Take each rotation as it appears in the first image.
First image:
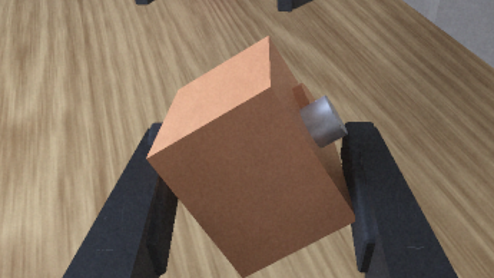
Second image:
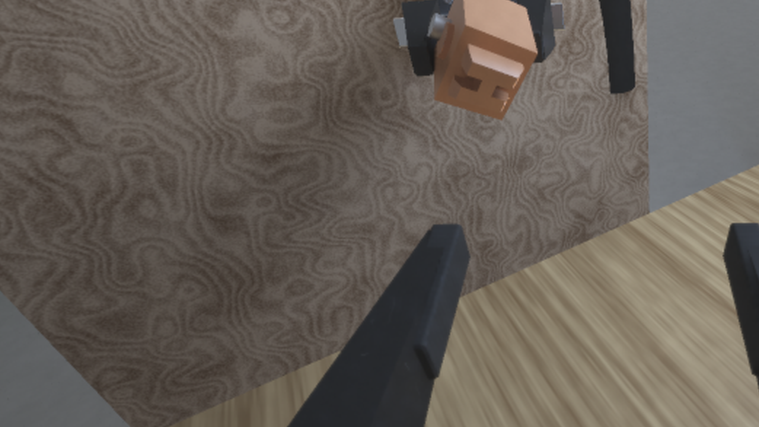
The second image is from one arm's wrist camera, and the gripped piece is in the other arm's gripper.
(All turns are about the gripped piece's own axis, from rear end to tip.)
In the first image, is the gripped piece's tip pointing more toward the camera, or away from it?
Away
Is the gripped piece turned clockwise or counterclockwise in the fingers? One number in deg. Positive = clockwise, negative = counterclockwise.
-31.4
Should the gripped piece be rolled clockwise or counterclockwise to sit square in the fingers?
Clockwise
